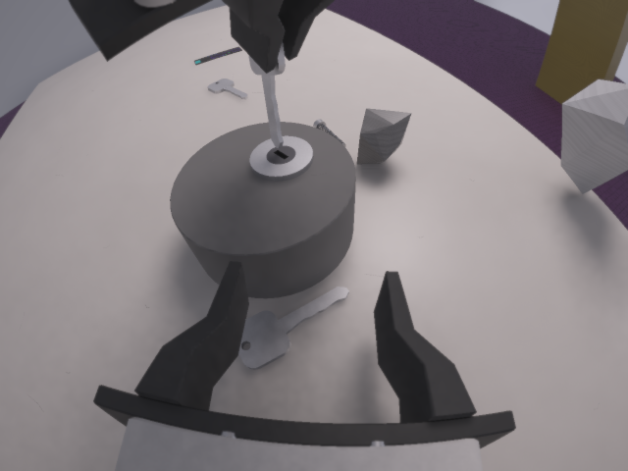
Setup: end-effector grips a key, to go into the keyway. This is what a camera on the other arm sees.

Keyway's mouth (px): (281, 154)
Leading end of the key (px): (278, 147)
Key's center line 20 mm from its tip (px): (272, 102)
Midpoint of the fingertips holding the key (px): (263, 45)
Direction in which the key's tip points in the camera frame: [0.09, 0.79, 0.61]
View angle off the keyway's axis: 52°
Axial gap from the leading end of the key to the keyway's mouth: 4 mm
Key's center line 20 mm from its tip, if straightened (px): (271, 107)
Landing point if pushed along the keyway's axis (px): (280, 154)
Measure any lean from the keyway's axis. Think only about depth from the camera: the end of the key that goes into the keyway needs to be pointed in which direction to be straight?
Away from the camera
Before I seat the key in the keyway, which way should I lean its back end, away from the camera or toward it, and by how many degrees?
Toward the camera, by 16 degrees.
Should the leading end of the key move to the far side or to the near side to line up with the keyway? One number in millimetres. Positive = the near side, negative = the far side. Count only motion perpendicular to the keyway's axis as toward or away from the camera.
1
